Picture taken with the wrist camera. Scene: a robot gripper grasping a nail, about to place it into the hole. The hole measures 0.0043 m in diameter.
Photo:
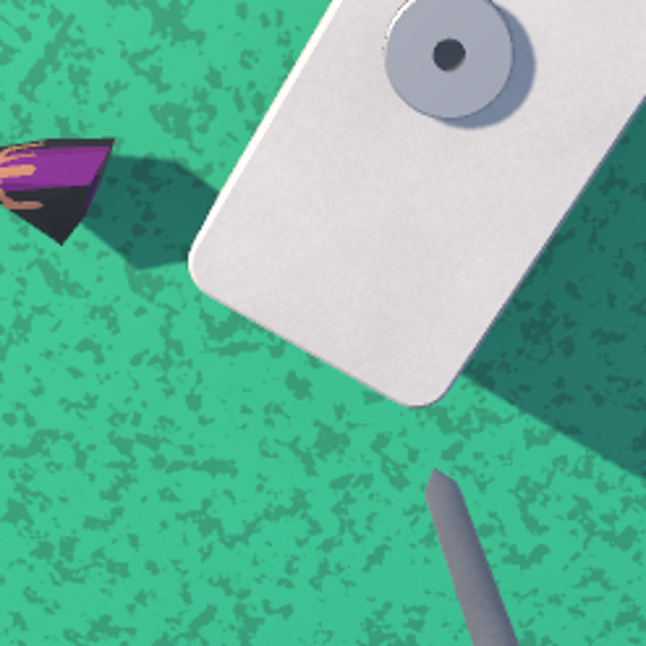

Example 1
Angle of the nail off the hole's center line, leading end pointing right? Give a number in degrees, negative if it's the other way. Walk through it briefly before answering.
Leading end at [434, 470]
30 mm back along its center line: [480, 601]
If it were straight, that would be at [435, 605]
The difference has a component of 45.2 px right
At about 10.43 px/mm, that's 45.2 / 10.43 = 4.3 mm
Its rear end leans asin(4.3 / 30) = 8° that way, so its leading end points left
=> -8
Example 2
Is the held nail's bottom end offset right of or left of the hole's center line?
Left
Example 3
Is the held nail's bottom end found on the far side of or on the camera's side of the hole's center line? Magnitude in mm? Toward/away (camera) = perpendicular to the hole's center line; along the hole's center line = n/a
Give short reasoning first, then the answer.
Leading end at [434, 470], hole at [449, 55]
Gap along the axis ≈ 40.5 mm
Pushed straight in, it lands at [433, 346]
Its miss has a component of 290.7 px away from the camera
Scale that way ≈ 7.17 px/mm
Offset = 290.7 / 7.17 = 40.5 mm
=> Far side, 40.5 mm
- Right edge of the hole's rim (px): [465, 54]
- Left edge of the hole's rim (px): [432, 55]
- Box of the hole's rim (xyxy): [432, 38, 465, 71]
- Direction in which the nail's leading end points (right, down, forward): [-0.16, -0.36, 0.92]
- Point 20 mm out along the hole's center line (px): [451, 83]
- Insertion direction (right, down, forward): [-0.01, -0.37, 0.93]
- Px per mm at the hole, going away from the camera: 7.7
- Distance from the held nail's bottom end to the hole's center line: 40.7 mm
